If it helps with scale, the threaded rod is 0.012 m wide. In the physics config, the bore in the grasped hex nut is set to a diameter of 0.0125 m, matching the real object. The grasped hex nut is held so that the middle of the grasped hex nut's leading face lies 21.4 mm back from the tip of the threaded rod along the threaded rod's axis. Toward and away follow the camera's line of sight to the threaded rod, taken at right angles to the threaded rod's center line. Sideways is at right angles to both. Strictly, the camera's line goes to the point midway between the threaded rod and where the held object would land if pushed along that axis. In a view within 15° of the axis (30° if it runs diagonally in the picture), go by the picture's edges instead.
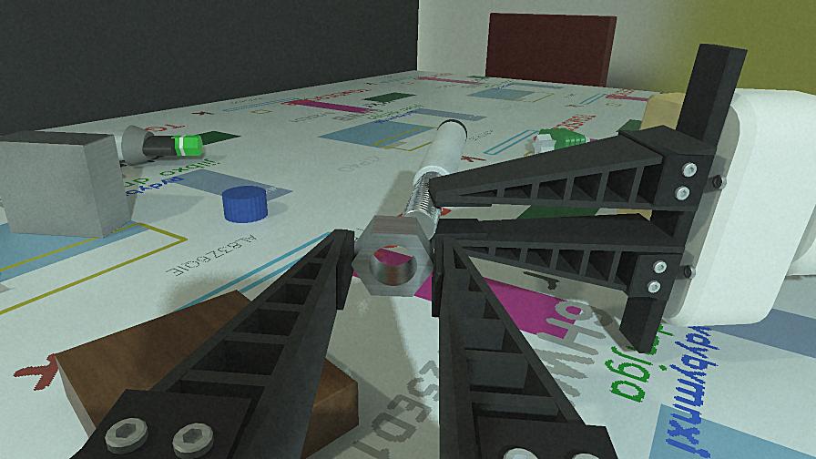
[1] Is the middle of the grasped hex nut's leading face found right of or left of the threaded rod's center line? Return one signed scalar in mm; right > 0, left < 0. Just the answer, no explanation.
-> -4.3
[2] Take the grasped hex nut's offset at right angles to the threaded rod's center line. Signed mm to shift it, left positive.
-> -4.3 mm
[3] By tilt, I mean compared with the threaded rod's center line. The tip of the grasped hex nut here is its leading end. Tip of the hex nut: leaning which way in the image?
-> Left
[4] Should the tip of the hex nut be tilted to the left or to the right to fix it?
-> The tip should be tilted to the right.
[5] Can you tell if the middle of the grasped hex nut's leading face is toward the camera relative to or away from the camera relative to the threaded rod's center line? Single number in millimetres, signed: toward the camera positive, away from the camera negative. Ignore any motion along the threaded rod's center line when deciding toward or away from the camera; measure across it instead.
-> +2.0
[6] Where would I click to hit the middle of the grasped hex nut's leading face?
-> (393, 246)
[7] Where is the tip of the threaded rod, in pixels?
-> (417, 227)
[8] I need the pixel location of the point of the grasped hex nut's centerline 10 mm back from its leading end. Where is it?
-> (393, 265)
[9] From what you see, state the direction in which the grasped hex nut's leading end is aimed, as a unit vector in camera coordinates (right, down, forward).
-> [-0.01, -0.47, 0.88]
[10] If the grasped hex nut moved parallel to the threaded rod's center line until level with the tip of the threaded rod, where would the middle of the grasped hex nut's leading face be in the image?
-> (406, 216)
